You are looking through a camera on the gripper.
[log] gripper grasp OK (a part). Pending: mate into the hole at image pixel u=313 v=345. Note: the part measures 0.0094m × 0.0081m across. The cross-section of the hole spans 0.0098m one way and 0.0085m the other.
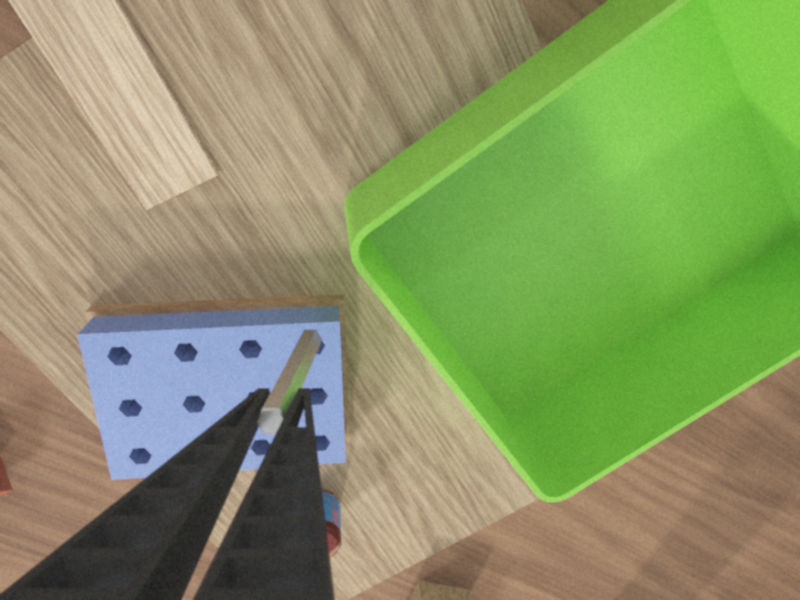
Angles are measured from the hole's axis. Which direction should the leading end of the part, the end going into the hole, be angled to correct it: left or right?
left
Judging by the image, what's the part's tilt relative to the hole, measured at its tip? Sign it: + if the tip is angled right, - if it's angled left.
8°
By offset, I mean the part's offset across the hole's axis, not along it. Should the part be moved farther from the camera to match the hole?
Yes
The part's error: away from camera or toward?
Toward the camera.
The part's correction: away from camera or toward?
Away from the camera.
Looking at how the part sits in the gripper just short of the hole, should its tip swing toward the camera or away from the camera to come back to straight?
Its tip should swing 6° toward the camera.
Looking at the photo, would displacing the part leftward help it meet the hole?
No
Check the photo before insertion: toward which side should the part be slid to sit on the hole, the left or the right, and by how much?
The right, 1.4 mm
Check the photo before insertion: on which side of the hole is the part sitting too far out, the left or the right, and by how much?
The left, 1.4 mm
